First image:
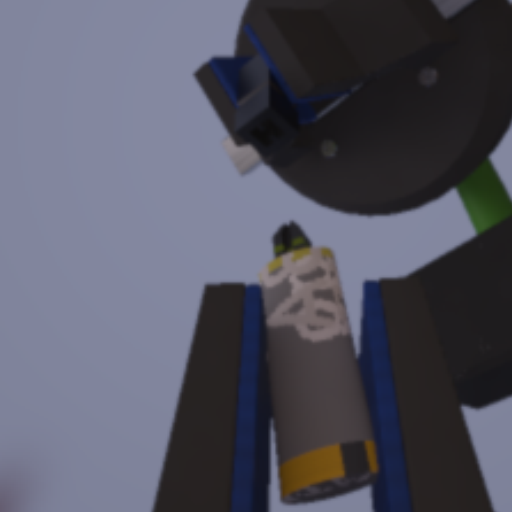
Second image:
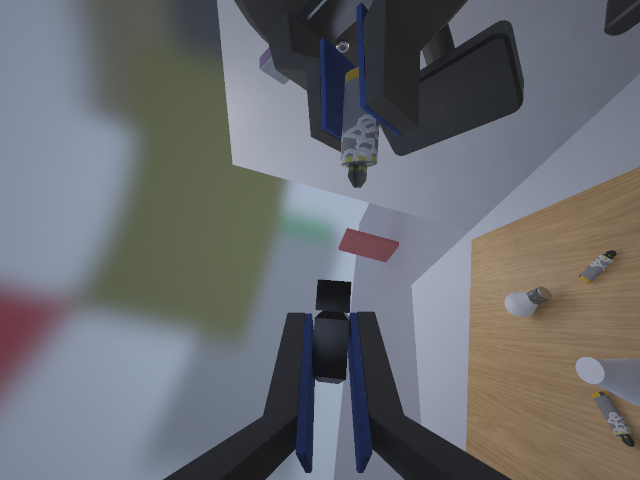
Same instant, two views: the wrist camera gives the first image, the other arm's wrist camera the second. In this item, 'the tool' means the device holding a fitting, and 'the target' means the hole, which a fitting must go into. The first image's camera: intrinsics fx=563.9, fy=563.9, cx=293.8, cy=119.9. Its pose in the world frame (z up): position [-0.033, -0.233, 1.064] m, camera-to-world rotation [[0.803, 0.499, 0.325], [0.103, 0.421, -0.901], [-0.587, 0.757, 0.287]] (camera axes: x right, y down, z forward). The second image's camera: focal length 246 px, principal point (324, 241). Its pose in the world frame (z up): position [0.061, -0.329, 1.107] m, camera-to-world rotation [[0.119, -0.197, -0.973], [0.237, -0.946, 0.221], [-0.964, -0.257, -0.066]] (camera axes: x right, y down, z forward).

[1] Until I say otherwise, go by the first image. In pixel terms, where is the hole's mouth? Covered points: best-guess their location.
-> (267, 133)
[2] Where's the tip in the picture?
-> (289, 225)
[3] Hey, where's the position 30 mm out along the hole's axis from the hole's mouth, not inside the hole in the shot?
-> (268, 264)
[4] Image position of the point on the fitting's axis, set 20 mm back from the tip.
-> (312, 366)
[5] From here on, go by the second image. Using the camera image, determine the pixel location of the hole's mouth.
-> (335, 280)
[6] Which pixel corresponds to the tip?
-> (356, 187)
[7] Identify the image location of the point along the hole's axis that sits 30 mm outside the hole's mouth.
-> (342, 172)
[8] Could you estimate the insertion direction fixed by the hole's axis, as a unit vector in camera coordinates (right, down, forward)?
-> [-0.07, 0.99, -0.15]
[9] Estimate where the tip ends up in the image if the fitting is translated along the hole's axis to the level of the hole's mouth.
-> (351, 281)
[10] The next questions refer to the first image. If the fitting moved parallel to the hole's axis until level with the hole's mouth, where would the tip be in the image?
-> (284, 119)
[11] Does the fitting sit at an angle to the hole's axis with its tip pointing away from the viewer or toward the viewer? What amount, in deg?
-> toward, 5.8°
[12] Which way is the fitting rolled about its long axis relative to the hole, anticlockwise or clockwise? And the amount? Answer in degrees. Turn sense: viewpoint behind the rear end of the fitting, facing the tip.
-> clockwise, 16.7°
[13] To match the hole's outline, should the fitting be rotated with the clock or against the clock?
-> against
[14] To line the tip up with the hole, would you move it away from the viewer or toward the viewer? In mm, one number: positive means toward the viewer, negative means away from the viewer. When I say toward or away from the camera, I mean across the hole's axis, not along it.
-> -3.0
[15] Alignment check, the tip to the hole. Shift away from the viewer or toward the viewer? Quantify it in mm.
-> away, 3.0 mm
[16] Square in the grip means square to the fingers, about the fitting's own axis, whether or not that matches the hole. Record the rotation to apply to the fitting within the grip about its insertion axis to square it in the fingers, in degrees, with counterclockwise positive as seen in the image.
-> -21.2°
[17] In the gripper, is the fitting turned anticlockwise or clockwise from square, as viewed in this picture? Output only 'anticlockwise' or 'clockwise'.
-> anticlockwise
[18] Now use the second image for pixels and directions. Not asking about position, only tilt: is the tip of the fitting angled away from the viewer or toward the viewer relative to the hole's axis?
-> away
